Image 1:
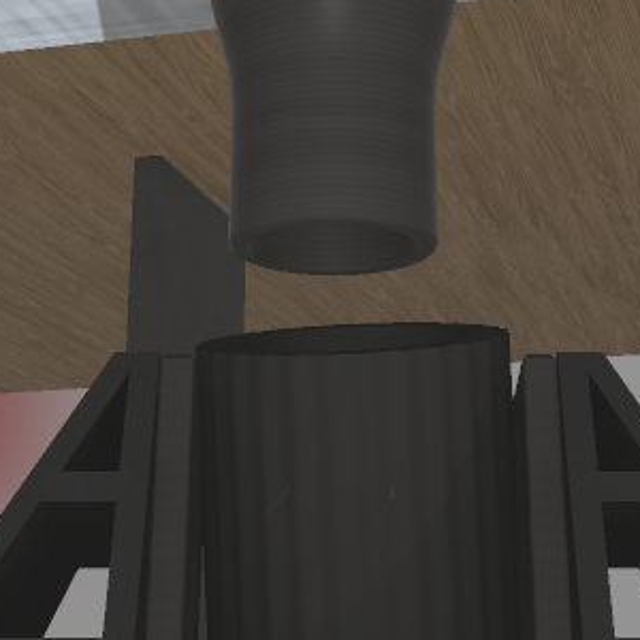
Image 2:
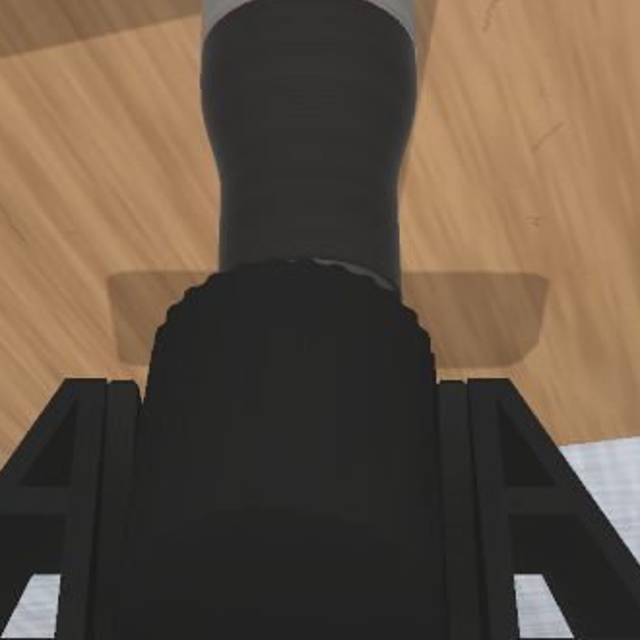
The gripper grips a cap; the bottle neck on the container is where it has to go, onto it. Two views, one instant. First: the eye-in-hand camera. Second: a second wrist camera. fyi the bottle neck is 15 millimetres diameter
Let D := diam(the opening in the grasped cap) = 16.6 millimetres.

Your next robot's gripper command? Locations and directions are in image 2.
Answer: Swing the cap's tail end 2° right and 19° to the far side, pivoting on its leading end. Move the cap 1.3 mm right and 1.2 mm to the far side. Then slide it straight on.
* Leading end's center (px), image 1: [352, 337]
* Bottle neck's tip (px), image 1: [333, 248]
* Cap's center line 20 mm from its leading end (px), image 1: [365, 625]
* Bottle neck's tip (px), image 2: [309, 305]
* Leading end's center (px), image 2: [293, 367]
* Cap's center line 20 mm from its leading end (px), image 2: [280, 572]
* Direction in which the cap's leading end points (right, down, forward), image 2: [0.05, -0.57, 0.82]
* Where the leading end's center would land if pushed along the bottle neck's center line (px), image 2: [293, 298]
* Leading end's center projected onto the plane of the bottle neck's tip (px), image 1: [351, 253]

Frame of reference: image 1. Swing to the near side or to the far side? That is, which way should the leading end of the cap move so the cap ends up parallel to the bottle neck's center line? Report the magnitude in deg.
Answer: Far side, 19°
